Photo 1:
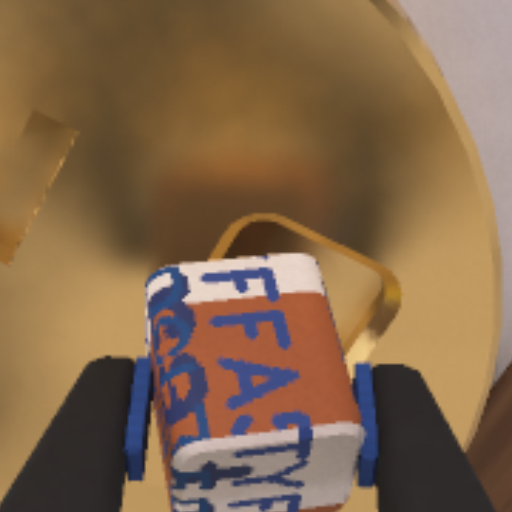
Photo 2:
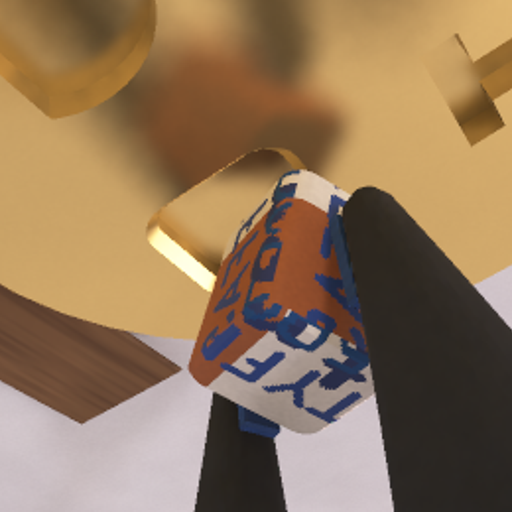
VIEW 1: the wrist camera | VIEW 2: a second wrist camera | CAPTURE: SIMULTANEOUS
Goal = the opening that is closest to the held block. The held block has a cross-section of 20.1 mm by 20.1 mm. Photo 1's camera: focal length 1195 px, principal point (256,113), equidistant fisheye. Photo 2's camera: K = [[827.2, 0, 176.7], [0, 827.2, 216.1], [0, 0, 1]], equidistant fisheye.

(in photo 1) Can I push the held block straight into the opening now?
Not yet. Tilt the held block's back end 9° left and 23° toward the camera, pivoting on its leading end. Roll it 28° clockwise, as seen from its back end. Move the held block 7 mm right and 6 mm away from the camera. Then slide it straight in.

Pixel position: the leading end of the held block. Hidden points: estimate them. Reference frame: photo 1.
(228,308)

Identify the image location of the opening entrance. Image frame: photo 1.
(284,318)

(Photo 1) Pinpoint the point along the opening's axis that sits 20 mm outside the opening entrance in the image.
(290,408)

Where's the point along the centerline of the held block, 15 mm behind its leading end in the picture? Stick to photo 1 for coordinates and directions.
(251,413)

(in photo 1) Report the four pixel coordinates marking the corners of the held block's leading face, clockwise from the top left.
(151,266), (311,250), (297,344), (152,360)

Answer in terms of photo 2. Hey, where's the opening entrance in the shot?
(248,227)

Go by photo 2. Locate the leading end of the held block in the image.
(317,237)

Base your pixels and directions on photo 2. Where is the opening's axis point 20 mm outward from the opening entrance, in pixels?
(282,335)

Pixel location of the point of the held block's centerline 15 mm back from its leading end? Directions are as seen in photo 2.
(300,319)

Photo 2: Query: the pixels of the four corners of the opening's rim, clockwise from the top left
(148,227), (272,148), (341,227), (227,294)

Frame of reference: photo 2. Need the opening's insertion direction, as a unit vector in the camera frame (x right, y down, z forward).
[-0.17, -0.70, 0.70]

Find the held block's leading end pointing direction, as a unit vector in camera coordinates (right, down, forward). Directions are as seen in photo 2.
[0.26, -0.67, 0.69]

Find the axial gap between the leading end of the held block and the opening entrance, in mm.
7

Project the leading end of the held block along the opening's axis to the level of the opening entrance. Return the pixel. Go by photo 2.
(303,202)

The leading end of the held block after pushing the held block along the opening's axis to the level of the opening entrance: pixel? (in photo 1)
(229,279)

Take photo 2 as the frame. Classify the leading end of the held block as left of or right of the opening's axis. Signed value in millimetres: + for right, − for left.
9

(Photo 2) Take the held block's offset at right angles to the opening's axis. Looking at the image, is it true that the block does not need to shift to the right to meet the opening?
Yes

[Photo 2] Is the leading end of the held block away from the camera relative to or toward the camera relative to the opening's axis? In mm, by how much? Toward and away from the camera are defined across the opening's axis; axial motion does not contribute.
1 mm toward

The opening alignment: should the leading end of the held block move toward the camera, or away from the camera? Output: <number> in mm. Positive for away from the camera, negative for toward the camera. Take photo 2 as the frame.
1
